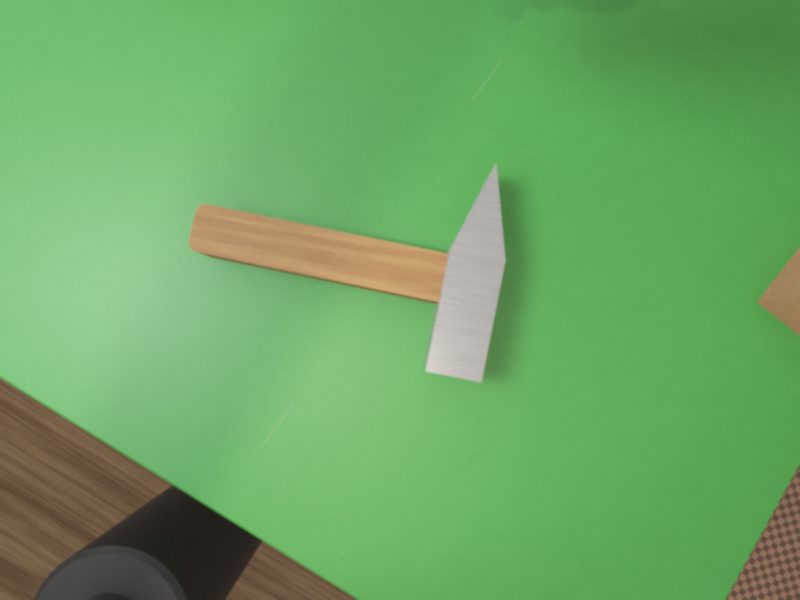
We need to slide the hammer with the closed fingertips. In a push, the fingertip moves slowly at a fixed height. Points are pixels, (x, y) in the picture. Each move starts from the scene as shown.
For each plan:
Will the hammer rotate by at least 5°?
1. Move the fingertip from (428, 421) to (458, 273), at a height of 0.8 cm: No.
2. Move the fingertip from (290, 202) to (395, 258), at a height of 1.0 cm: Yes.
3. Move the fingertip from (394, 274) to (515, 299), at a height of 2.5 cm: No.
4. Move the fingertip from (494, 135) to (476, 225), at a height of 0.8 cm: No.
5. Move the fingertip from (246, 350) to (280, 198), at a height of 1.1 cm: Yes.
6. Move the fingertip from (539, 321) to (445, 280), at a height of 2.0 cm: No.
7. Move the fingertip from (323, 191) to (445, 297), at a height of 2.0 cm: Yes.
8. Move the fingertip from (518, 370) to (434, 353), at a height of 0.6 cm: Yes.
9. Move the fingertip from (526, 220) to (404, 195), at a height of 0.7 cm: Yes.
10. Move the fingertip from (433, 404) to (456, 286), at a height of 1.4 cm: No.
